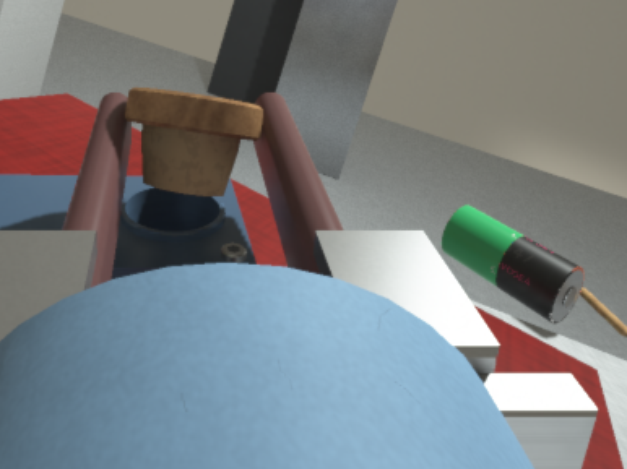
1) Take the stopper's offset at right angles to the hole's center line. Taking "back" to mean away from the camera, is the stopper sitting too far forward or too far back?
too far forward

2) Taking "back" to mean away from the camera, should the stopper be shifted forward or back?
back

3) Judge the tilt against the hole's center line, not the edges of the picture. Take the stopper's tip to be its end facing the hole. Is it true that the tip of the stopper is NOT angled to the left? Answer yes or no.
no

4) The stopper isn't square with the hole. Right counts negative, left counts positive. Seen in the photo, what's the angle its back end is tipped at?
-7°

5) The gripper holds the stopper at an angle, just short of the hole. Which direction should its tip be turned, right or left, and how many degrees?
Right, 7 degrees

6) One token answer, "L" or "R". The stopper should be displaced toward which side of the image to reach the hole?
L

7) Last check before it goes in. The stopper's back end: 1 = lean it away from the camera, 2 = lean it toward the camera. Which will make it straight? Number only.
2

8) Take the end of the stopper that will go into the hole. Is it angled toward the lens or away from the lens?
Toward the lens

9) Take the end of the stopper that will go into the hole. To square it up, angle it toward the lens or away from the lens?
Away from the lens
